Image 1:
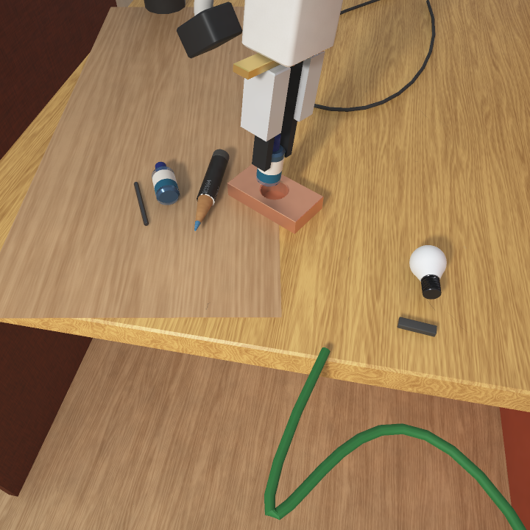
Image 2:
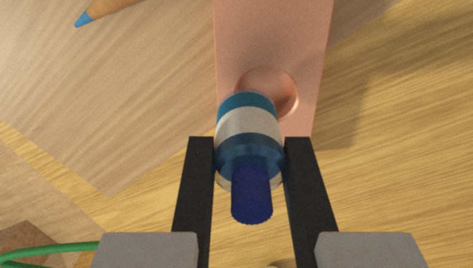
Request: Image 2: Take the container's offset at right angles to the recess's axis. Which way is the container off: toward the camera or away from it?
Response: Toward the camera, 1 mm.
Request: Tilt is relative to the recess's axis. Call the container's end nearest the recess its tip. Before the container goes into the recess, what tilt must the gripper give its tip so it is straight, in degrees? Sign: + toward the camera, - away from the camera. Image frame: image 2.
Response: -3.0°
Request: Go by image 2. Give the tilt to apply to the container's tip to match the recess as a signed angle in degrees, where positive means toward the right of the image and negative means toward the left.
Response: +6.0°
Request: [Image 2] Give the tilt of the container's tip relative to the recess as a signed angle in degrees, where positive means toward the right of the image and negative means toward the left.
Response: -6.0°
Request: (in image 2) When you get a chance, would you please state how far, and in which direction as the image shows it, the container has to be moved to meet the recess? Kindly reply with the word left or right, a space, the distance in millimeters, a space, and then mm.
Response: right 7 mm
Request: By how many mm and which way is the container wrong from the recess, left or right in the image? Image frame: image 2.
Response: 7 mm left
